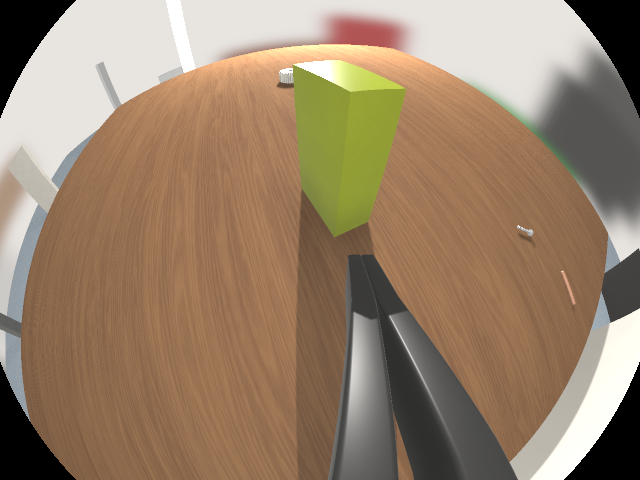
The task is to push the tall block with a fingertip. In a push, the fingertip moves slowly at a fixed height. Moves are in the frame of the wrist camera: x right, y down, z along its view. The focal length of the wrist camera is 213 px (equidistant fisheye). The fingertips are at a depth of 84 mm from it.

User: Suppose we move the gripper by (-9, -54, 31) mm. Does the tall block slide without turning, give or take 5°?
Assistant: No.

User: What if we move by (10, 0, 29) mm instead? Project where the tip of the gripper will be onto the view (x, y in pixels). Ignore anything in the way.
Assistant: (366, 265)

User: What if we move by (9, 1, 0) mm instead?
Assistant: (380, 275)
